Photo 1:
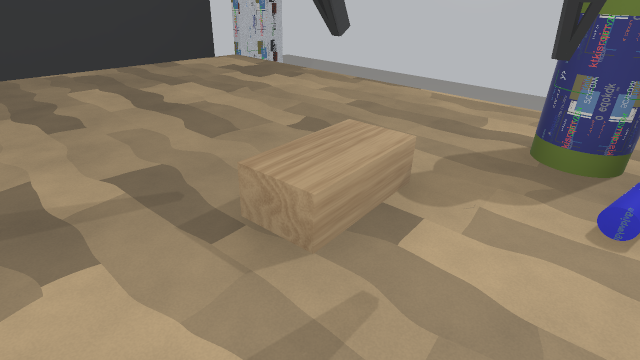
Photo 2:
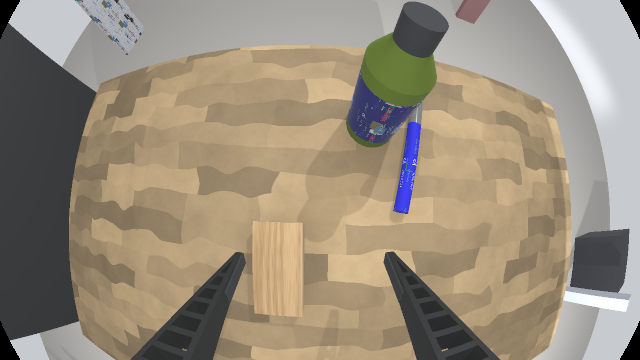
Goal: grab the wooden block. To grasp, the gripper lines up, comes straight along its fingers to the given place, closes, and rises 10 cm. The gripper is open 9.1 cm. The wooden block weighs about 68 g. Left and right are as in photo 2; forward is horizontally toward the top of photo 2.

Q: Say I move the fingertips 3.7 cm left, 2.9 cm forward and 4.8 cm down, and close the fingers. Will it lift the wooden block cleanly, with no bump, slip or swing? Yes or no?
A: No

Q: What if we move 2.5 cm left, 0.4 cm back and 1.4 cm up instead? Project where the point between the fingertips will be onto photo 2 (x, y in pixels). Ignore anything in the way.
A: (271, 269)

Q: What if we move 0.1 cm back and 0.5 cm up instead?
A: (314, 263)
